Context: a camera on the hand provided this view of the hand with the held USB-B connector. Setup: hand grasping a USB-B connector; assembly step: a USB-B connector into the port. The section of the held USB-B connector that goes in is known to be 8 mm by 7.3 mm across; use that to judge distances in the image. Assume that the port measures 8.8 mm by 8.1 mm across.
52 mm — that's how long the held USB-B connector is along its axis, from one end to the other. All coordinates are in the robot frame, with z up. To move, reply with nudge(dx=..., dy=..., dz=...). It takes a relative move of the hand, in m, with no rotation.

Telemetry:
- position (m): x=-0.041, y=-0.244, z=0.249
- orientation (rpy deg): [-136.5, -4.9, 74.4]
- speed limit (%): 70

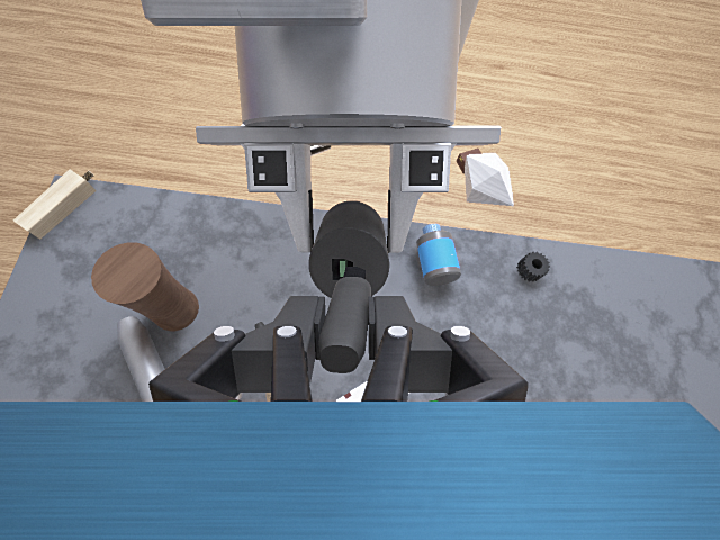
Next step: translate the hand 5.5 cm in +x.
nudge(dx=0.055, dy=0.000, dz=0.000)
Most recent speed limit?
70%
